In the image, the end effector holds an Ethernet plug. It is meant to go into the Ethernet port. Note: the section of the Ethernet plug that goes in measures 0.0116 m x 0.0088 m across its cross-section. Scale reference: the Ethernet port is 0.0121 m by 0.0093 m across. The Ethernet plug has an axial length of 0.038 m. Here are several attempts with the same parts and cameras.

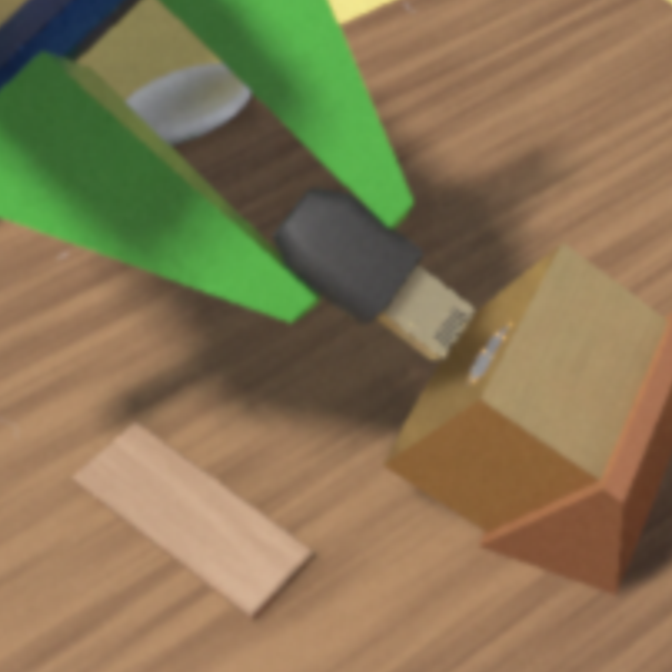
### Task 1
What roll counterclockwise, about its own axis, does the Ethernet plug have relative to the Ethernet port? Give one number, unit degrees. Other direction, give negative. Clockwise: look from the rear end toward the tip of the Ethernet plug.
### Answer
-16

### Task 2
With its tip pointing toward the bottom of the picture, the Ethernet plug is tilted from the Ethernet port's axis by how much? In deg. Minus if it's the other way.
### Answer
3

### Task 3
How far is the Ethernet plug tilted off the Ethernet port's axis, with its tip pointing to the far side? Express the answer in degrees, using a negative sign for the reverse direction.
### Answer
5
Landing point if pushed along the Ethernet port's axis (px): (484, 356)

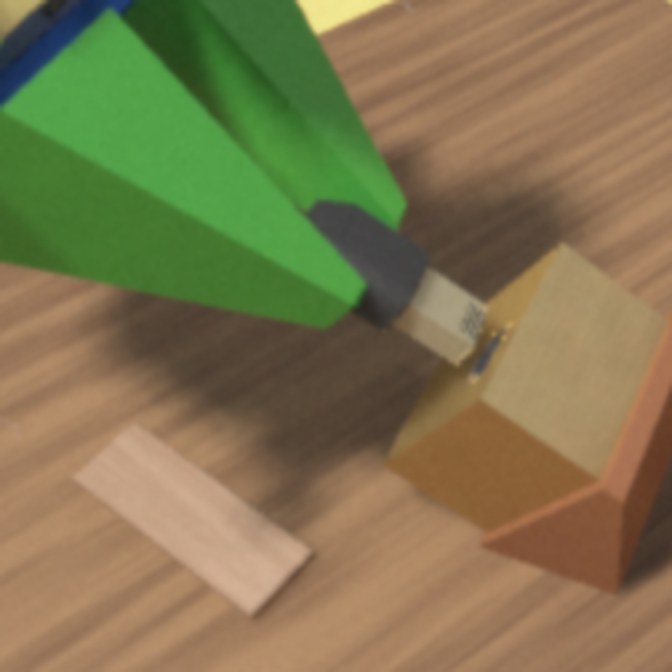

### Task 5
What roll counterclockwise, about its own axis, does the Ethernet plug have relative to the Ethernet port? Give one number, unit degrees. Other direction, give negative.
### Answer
15

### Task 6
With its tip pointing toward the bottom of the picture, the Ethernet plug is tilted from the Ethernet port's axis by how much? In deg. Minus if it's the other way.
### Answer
-2

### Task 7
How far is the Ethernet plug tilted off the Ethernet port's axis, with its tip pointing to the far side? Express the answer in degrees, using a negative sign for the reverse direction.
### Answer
2
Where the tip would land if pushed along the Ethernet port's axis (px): (493, 350)

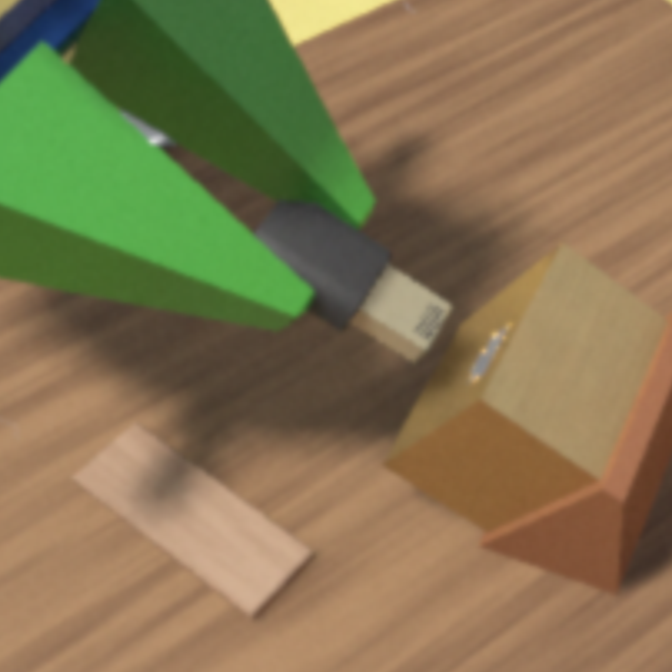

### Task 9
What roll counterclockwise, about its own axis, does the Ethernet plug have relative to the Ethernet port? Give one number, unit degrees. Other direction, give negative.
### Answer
0

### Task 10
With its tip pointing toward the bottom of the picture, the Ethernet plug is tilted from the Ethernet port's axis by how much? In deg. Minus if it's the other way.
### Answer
-2

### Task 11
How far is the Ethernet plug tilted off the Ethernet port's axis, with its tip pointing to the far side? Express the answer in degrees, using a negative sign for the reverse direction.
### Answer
-4
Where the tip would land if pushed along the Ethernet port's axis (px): (476, 364)

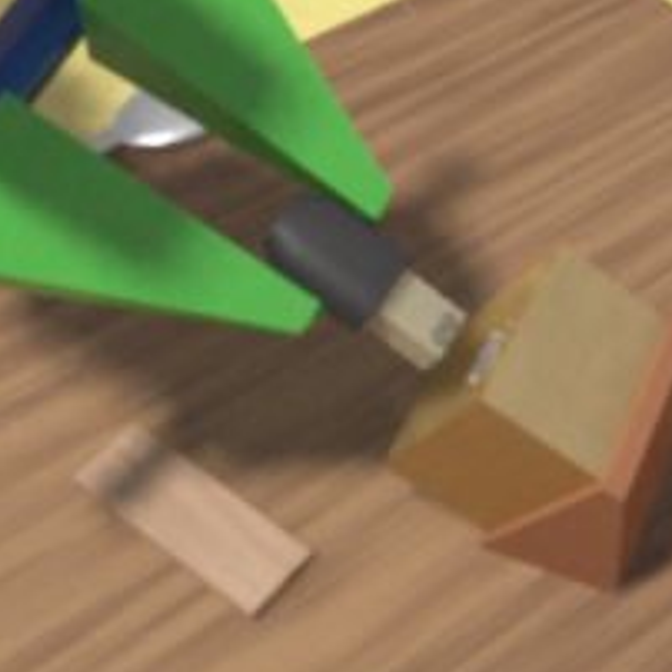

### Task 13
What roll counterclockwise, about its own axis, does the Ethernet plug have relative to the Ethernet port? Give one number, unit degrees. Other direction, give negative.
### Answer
4

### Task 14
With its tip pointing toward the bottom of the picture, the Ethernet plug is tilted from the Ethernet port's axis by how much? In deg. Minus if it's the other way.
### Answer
3

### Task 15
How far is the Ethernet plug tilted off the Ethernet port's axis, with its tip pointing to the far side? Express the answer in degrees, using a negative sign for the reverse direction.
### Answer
0
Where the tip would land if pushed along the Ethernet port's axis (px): (482, 368)
